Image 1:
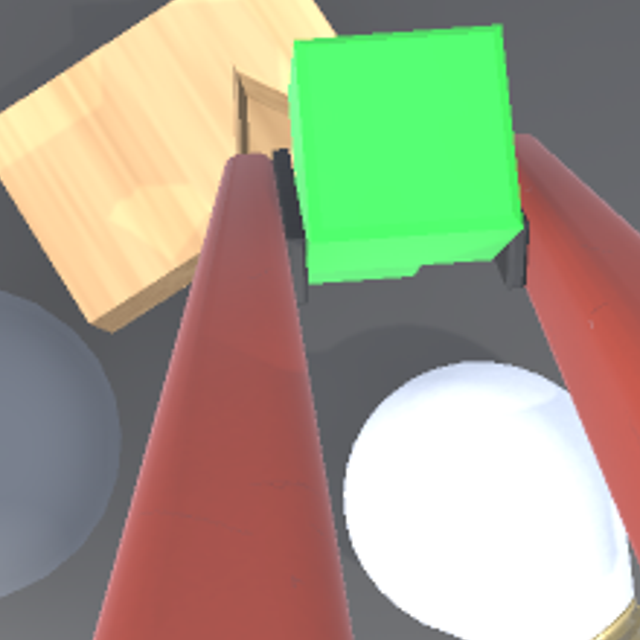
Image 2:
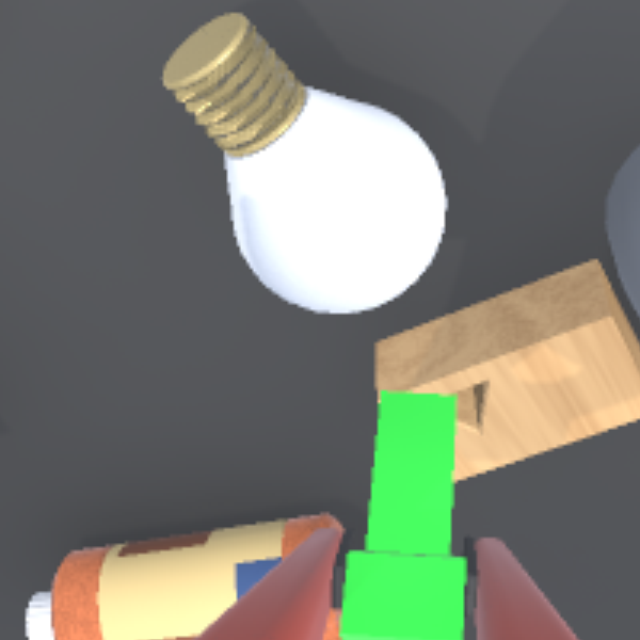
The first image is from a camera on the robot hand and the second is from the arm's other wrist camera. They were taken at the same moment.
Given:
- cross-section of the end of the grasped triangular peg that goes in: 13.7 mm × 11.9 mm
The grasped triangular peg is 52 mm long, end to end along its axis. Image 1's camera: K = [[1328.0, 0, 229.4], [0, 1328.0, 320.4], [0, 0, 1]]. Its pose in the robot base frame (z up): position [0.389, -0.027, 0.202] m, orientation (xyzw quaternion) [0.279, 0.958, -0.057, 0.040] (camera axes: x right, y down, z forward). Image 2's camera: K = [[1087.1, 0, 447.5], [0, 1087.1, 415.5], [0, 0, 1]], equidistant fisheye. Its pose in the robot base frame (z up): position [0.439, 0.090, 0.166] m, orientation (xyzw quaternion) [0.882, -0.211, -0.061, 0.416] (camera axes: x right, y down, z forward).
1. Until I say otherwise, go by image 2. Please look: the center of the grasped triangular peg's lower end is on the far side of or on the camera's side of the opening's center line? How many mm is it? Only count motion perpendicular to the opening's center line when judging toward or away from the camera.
23.1 mm to the camera's side
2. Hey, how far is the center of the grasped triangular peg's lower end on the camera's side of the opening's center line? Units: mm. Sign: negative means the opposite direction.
23.1
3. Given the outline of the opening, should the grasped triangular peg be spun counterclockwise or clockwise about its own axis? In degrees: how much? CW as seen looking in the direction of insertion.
28 deg counterclockwise
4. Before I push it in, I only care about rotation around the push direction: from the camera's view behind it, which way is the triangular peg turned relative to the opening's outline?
Clockwise
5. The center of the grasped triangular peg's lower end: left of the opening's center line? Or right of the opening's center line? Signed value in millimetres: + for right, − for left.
-8.3
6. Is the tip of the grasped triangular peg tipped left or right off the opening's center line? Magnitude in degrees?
6 deg right
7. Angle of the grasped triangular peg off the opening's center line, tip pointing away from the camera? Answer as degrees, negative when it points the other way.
-2
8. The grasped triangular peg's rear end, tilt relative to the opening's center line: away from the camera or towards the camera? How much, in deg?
2 deg away
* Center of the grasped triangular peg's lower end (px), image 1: (356, 249)
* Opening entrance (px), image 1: (270, 120)
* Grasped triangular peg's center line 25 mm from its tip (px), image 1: (376, 203)
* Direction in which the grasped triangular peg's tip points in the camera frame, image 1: [0.01, 0.15, 0.99]
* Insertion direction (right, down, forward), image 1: [0.11, 0.09, 0.99]
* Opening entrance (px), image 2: (461, 407)
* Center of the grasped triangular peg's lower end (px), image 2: (418, 406)
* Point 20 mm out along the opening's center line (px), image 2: (468, 483)
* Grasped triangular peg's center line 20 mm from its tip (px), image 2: (411, 497)
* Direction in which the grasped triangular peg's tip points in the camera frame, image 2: [0.04, -0.79, 0.61]
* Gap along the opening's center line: 18.7 mm
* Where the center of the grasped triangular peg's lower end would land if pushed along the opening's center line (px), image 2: (413, 334)
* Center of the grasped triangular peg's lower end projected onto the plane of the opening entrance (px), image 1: (357, 268)
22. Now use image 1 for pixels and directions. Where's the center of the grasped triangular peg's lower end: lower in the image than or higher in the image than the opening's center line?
Lower
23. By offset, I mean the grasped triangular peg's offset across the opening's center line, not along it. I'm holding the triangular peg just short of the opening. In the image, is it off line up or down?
down
